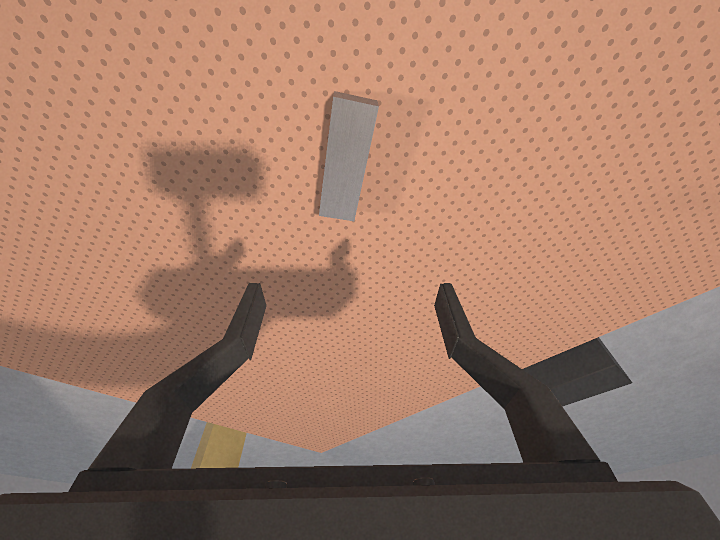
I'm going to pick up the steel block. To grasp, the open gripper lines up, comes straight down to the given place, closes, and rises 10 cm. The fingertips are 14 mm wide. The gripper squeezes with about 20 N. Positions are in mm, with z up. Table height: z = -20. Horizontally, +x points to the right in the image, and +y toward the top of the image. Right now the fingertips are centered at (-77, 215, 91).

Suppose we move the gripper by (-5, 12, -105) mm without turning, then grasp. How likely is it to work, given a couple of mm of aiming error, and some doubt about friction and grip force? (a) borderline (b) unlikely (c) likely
c

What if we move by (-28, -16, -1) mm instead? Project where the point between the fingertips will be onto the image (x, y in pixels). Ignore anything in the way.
(293, 318)

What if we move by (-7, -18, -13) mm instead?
(338, 299)

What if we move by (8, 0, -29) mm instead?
(366, 254)

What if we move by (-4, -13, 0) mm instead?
(343, 313)

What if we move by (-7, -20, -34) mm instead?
(338, 276)

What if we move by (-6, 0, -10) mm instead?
(337, 279)

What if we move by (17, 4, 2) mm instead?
(389, 290)

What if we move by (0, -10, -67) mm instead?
(351, 229)
